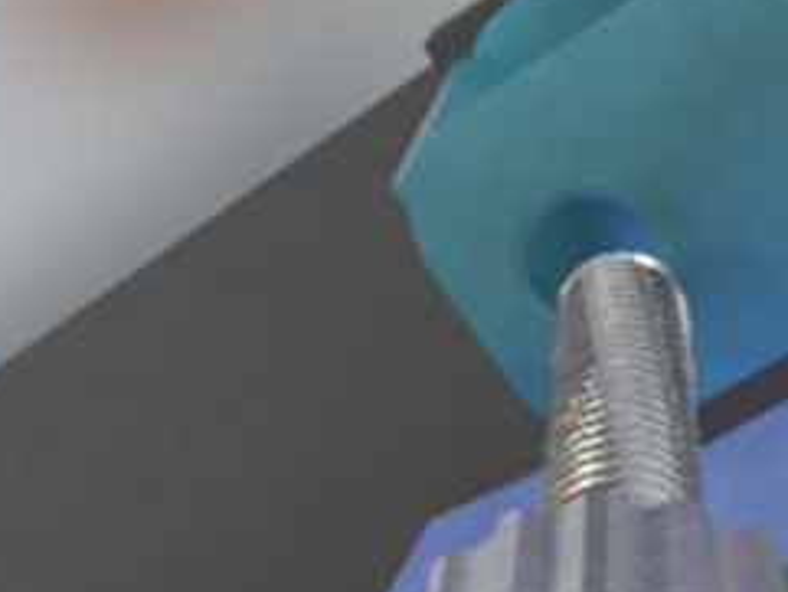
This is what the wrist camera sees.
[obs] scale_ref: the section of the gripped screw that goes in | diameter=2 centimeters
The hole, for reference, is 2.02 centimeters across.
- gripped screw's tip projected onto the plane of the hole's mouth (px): (624, 299)
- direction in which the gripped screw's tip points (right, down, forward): [0.00, -0.51, 0.86]
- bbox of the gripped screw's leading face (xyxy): [562, 255, 682, 369]
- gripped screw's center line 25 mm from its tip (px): (622, 378)
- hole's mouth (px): (590, 264)
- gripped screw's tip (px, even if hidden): (622, 313)
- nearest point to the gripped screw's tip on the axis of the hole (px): (587, 277)
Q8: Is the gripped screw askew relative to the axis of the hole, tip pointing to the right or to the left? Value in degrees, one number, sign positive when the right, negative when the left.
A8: -3
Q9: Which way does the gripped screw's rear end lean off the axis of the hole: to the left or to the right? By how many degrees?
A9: 3 deg right
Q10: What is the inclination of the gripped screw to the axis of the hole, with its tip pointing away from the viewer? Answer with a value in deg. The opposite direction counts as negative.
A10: 1
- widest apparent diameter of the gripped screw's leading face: 120 px
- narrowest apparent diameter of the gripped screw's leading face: 113 px
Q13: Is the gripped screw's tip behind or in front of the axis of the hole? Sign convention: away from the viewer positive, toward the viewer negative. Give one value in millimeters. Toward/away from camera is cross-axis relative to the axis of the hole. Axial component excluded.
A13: 5
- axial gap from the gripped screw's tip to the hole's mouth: 6 mm
